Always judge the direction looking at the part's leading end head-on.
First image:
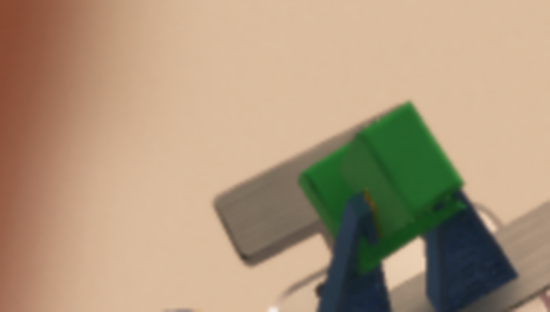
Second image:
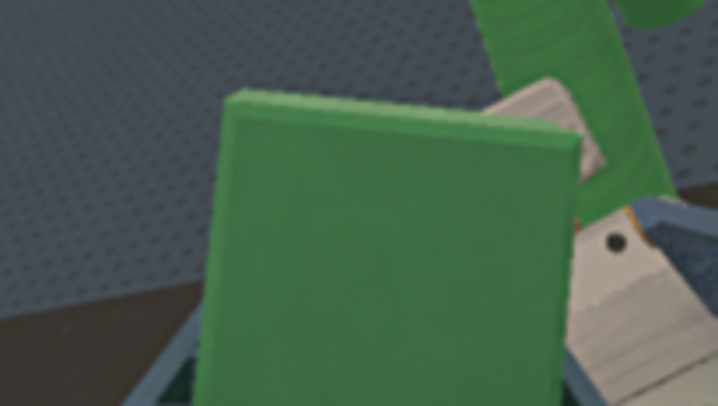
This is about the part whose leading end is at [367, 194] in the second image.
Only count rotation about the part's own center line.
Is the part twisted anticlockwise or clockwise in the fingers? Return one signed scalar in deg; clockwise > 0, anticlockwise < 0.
-5
